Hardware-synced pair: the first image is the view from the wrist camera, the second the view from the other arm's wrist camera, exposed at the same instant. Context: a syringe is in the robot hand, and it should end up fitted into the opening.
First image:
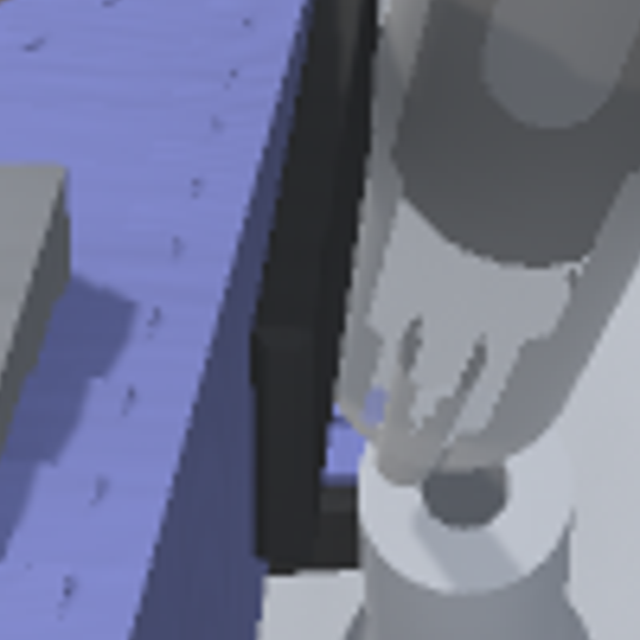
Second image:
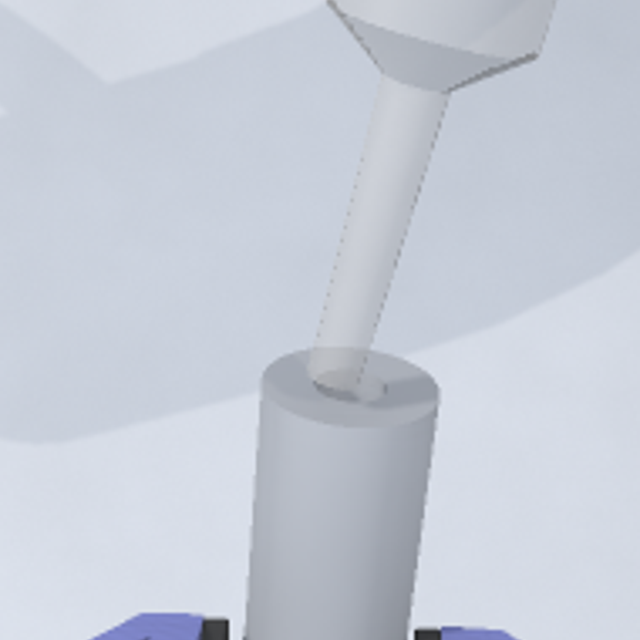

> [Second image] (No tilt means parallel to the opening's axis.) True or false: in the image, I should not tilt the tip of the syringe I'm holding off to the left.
True
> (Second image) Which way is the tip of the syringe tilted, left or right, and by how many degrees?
Left, 10 degrees
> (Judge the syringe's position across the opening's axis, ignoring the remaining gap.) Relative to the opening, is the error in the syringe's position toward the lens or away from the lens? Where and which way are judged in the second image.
Toward the lens
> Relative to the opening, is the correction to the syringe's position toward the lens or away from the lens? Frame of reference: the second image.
Away from the lens
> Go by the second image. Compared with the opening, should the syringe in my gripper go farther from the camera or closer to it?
It should go farther from the camera.
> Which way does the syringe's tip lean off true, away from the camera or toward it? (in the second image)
Toward
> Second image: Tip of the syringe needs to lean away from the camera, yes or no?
Yes
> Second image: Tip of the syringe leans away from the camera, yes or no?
No
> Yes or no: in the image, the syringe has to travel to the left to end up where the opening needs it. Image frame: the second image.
No
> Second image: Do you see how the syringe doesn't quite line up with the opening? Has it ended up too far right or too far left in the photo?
It's ended up too far left.
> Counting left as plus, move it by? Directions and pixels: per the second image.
-1 mm
